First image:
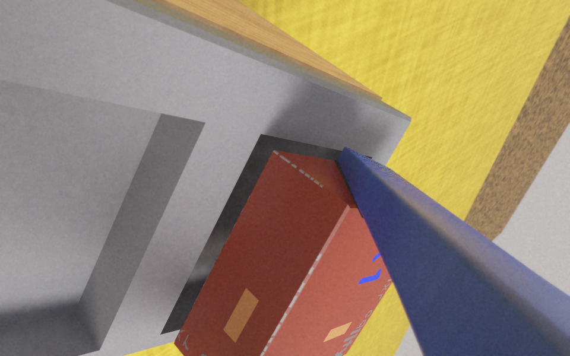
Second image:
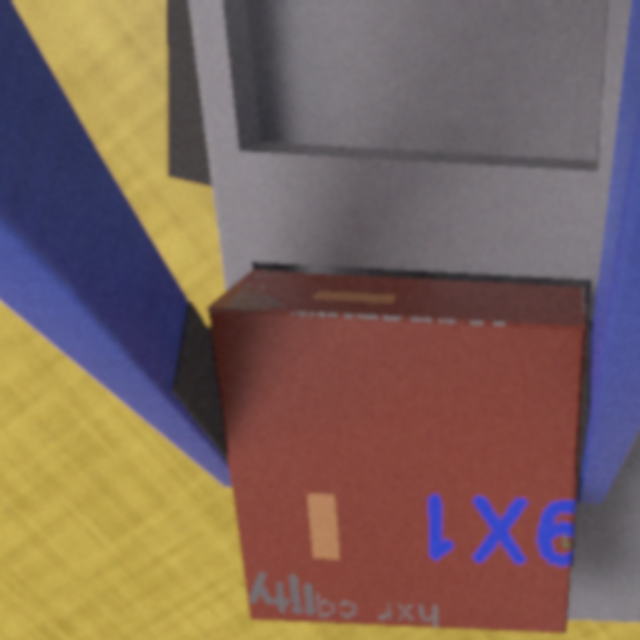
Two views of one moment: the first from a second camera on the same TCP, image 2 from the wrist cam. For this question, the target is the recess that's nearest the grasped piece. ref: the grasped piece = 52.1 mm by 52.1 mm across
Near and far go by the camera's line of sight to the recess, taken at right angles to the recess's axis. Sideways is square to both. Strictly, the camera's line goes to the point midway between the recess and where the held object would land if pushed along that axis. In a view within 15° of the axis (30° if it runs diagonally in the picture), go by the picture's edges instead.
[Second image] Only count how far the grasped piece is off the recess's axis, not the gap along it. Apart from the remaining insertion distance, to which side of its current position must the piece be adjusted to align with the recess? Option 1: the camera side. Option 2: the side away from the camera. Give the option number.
2

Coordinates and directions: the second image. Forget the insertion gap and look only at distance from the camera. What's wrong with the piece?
Too close to the camera.
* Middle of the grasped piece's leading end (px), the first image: (286, 245)
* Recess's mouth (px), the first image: (278, 235)
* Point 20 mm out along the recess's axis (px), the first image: (332, 282)
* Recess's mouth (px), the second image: (425, 427)
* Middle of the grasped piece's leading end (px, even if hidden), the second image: (422, 430)
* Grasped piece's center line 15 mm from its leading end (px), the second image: (409, 468)
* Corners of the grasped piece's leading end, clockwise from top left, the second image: (255, 272), (580, 290), (564, 565), (286, 552)
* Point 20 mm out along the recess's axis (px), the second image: (409, 477)
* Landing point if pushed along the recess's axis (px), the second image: (426, 421)
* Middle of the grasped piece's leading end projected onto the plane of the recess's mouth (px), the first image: (276, 235)
